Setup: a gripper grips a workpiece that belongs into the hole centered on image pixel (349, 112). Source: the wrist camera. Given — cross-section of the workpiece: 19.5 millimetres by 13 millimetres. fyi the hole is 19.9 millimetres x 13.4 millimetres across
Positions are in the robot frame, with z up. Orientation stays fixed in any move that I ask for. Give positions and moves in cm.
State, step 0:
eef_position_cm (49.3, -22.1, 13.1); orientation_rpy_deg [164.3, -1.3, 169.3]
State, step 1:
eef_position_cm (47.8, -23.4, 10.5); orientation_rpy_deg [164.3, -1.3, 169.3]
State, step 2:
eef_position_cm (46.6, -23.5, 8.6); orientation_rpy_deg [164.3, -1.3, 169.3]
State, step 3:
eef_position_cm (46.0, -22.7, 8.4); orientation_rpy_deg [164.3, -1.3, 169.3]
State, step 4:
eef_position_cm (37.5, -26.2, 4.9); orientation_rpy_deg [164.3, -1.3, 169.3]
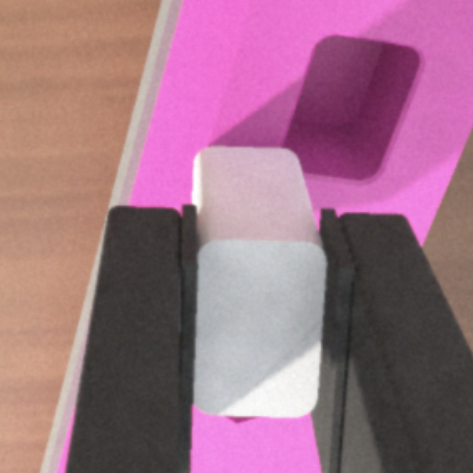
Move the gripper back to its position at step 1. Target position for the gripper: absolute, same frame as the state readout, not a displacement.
(47.8, -23.4, 10.5)
